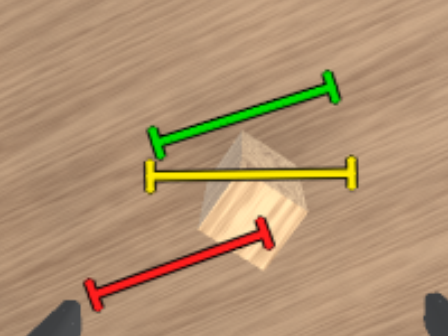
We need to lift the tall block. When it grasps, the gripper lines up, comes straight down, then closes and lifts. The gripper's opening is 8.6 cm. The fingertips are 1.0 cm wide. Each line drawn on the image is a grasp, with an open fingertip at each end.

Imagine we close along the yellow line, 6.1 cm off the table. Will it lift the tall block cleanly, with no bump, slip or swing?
No.
